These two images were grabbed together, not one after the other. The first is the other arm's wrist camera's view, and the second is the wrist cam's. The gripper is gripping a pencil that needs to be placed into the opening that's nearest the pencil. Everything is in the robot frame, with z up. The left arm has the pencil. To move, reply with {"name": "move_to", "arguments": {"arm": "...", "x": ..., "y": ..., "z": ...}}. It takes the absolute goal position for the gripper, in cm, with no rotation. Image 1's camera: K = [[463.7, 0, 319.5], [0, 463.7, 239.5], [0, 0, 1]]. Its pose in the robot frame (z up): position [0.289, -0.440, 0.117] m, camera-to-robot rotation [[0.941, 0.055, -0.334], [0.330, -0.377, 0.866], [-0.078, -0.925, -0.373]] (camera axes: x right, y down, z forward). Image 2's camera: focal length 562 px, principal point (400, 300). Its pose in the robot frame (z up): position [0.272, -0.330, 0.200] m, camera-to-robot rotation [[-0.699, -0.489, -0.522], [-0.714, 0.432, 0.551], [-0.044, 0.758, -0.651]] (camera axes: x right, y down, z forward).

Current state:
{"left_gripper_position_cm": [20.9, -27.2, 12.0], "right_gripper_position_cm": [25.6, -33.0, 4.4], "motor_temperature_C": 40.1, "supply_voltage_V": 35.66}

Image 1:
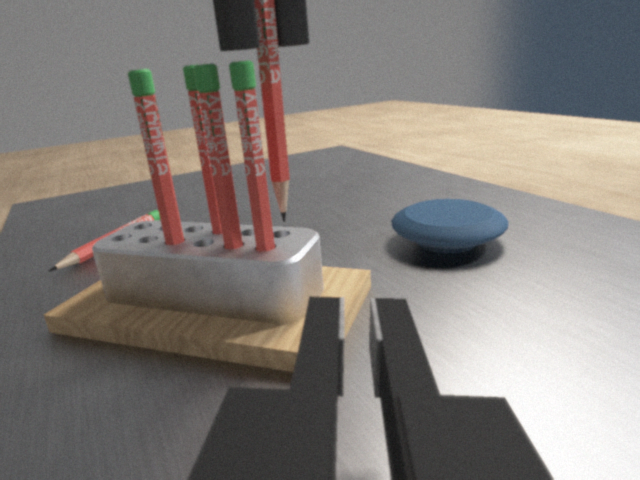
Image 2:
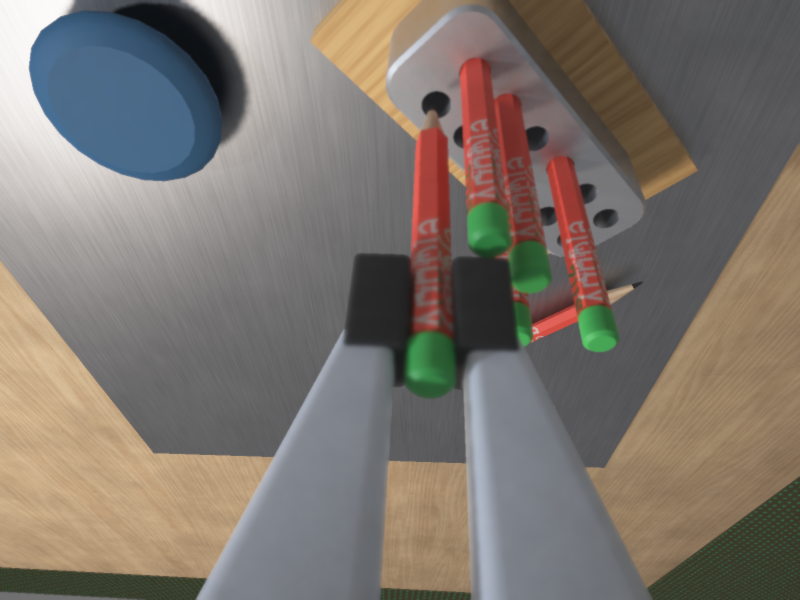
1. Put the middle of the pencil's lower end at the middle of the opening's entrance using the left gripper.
{"name": "move_to", "arguments": {"arm": "left", "x": 20.6, "y": -27.1, "z": 11.4}}
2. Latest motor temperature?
40.1 C
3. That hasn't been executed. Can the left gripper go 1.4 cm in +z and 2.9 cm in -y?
{"name": "move_to", "arguments": {"arm": "left", "x": 20.9, "y": -30.1, "z": 13.4}}
